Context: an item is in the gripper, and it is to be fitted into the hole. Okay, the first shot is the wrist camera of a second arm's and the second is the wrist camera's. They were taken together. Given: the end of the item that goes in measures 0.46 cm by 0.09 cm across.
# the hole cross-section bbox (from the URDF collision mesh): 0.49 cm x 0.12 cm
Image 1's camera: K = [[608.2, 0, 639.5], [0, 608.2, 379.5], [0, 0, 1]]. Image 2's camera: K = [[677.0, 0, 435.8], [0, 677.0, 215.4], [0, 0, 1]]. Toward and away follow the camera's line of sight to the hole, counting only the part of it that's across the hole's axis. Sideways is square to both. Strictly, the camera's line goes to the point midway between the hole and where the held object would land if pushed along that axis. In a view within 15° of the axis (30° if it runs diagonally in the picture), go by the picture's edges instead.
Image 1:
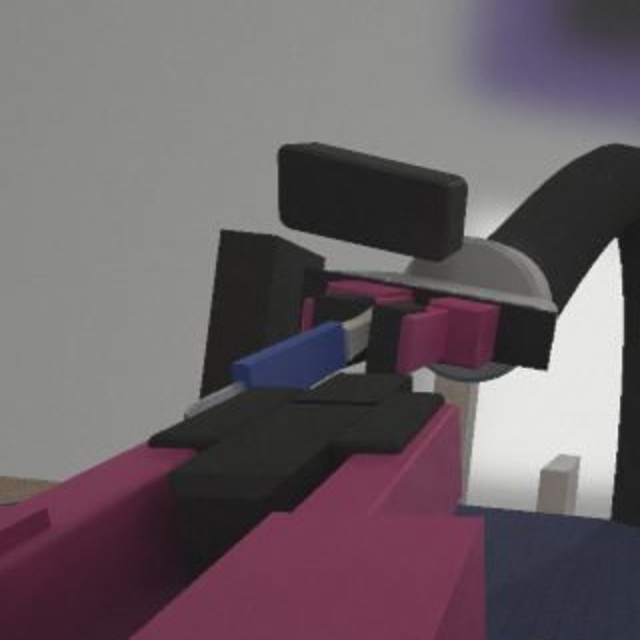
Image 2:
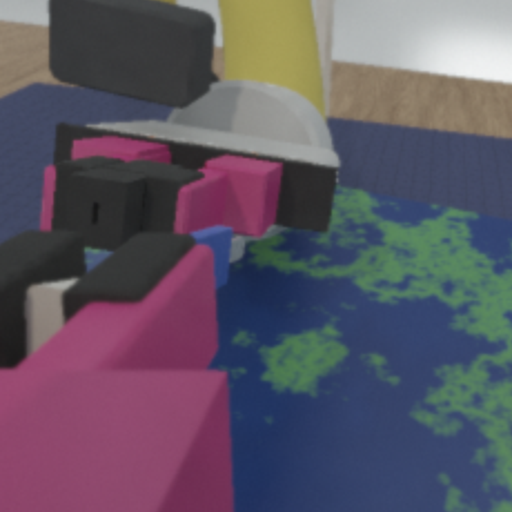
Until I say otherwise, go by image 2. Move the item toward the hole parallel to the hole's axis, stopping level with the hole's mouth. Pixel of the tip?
(243, 245)
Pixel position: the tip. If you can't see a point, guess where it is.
(243, 246)
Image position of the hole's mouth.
(95, 213)
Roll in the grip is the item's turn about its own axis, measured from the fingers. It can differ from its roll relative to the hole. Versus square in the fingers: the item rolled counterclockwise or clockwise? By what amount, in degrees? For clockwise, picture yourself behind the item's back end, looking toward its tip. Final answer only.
clockwise, 6°
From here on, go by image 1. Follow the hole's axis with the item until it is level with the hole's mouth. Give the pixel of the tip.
(183, 423)
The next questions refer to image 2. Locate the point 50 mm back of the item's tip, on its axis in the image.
(141, 287)
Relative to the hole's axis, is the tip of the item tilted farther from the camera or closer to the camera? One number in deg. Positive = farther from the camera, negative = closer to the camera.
-2
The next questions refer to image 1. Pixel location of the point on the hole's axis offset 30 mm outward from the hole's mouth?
(428, 374)
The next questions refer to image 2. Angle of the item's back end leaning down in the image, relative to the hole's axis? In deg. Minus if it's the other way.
-7
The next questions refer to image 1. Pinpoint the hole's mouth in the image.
(378, 418)
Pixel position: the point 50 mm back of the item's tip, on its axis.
(339, 343)
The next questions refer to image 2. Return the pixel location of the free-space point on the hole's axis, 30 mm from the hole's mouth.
(21, 241)
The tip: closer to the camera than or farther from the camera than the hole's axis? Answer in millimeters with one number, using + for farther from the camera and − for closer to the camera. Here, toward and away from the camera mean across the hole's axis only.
-23.6
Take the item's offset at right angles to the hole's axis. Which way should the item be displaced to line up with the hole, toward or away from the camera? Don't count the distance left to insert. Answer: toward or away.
away
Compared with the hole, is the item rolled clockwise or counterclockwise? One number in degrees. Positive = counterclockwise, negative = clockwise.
2
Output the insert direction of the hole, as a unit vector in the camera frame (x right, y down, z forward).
[-0.07, -0.16, 0.98]
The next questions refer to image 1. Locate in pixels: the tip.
(186, 421)
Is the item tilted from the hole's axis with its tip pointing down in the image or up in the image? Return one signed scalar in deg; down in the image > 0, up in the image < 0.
0
